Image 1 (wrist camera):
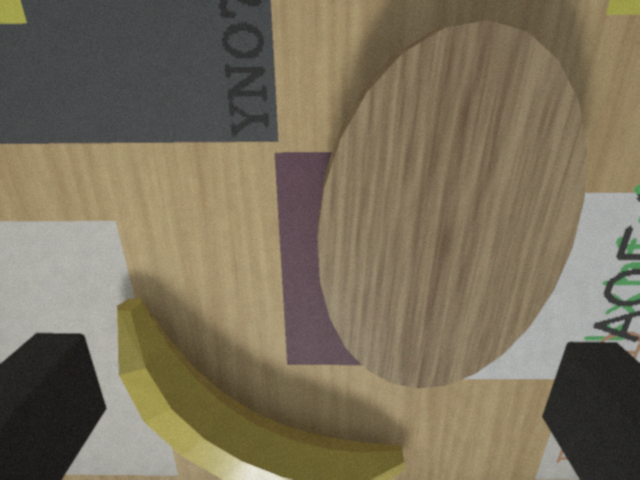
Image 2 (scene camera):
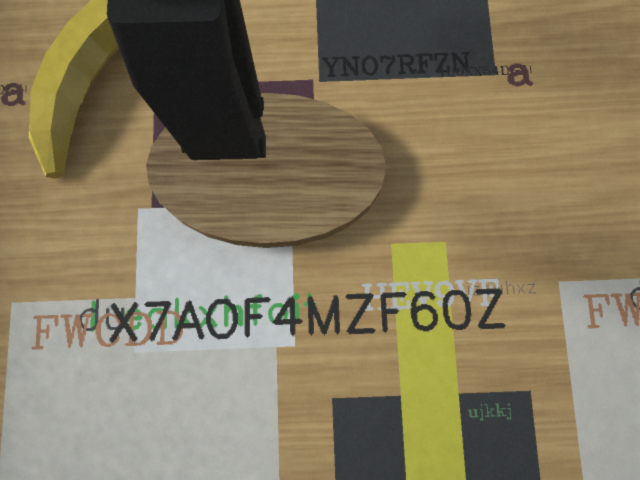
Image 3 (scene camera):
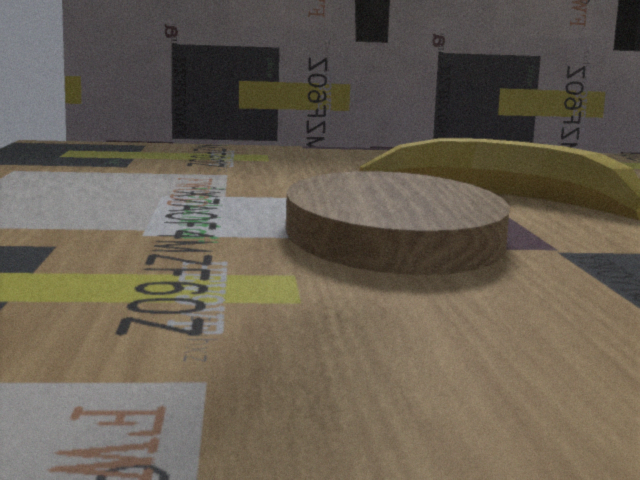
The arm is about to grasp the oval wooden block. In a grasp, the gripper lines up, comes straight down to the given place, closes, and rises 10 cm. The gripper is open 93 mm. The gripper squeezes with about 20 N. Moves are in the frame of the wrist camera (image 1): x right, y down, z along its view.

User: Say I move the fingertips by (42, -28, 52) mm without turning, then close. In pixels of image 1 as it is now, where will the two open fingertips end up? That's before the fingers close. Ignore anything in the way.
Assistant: (307, 239) and (585, 242)

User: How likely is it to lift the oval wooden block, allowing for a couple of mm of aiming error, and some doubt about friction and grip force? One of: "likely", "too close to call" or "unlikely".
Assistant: too close to call
